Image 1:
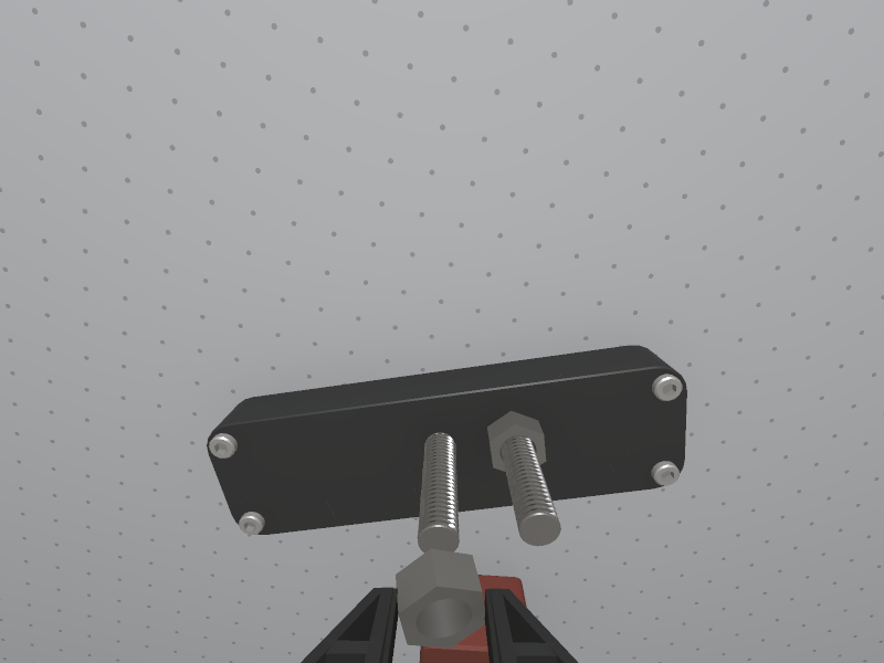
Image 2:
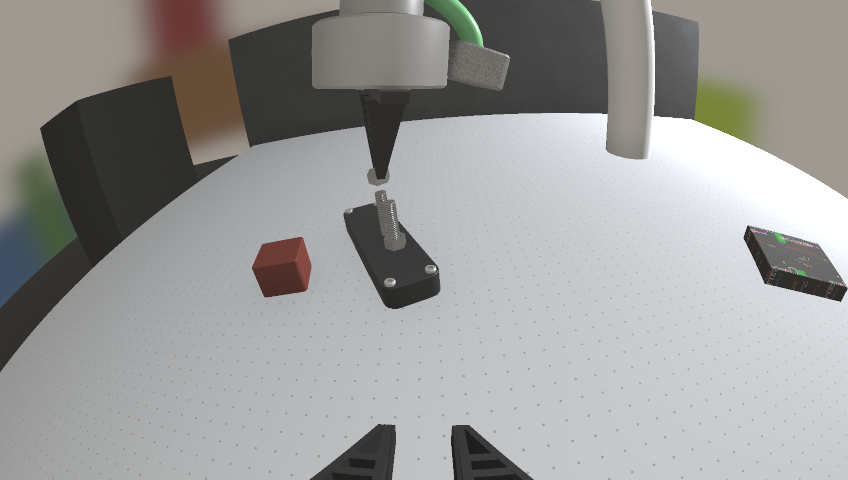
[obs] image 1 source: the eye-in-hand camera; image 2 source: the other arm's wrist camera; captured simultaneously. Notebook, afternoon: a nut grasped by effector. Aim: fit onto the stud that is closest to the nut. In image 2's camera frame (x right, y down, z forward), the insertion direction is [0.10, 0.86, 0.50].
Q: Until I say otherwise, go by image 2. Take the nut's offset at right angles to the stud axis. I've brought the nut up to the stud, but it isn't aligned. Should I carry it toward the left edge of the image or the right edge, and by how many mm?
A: The left edge, 0.7 mm

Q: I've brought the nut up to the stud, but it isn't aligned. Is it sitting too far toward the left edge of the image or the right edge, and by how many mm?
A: The right edge, 0.7 mm

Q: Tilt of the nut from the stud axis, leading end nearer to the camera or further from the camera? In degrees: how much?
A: further, 10 degrees

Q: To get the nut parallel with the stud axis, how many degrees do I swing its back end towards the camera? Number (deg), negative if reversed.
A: -10

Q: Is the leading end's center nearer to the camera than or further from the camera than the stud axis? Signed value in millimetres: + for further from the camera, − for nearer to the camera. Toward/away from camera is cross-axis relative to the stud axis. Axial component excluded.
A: 0.1
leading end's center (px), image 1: [437, 578]
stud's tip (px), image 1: [438, 542]
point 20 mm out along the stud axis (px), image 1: [436, 654]
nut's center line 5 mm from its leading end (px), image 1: [442, 607]
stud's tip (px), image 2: [380, 192]
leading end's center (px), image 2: [379, 180]
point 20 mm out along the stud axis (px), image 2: [375, 163]
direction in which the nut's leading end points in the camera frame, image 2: [0.11, 0.75, 0.65]
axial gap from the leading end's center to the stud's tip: 8.3 mm
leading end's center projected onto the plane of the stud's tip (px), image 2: [381, 192]
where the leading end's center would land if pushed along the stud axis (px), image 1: [438, 539]
